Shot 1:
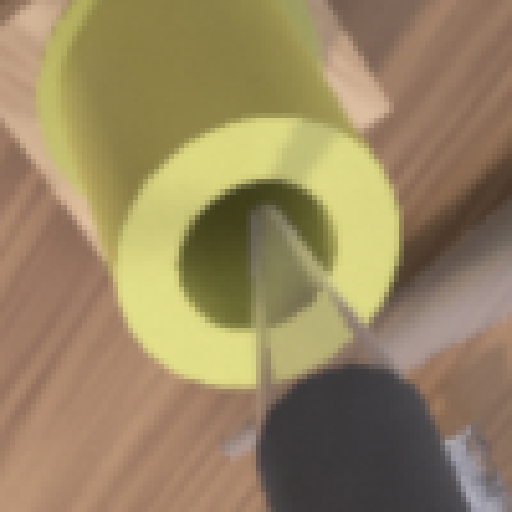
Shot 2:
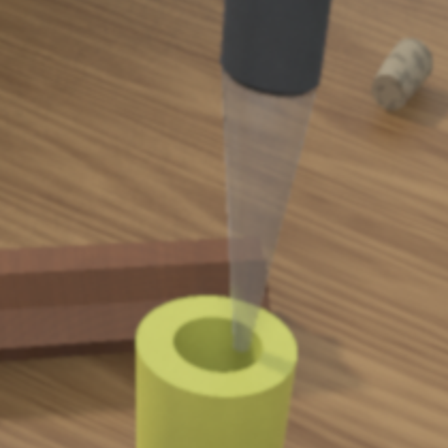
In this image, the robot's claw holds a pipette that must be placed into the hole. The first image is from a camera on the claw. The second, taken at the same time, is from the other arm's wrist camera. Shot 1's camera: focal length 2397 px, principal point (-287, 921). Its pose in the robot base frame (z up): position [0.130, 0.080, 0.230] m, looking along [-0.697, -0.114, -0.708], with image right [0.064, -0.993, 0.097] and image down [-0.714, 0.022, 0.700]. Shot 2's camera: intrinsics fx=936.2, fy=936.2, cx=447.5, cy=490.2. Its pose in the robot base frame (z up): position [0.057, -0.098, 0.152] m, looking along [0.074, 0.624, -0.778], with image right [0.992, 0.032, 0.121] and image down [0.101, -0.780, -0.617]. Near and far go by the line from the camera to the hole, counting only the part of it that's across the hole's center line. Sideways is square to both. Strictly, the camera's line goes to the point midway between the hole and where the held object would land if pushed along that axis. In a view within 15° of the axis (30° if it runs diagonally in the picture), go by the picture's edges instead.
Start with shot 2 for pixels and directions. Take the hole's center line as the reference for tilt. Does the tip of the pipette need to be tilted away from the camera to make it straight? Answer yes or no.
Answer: yes
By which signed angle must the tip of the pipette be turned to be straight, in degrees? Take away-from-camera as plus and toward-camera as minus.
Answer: +3°
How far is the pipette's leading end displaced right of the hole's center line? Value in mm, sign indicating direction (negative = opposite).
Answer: 3.5
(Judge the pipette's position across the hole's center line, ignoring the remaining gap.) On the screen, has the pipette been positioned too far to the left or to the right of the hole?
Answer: It has been positioned too far to the right.
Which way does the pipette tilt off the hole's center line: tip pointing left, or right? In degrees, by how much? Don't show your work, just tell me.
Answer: 0°
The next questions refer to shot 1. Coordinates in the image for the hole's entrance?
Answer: (257, 256)
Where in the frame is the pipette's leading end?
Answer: (264, 218)
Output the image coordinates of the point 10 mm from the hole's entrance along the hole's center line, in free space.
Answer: (279, 304)
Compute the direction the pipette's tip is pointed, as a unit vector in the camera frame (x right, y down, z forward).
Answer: [0.05, -0.61, 0.79]
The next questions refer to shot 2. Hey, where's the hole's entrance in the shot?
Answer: (218, 344)
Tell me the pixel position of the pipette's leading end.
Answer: (241, 346)
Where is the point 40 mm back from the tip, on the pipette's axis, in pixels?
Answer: (268, 89)
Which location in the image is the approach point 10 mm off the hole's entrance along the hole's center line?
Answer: (222, 290)
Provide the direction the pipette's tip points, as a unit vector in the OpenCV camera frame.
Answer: [-0.23, 0.71, 0.66]
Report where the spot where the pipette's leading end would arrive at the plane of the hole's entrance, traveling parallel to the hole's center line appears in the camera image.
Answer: (241, 348)
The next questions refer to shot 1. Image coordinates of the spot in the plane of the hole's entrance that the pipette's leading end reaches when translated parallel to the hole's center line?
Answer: (264, 217)
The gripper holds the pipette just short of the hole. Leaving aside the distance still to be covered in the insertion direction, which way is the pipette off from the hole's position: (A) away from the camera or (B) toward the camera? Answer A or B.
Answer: B
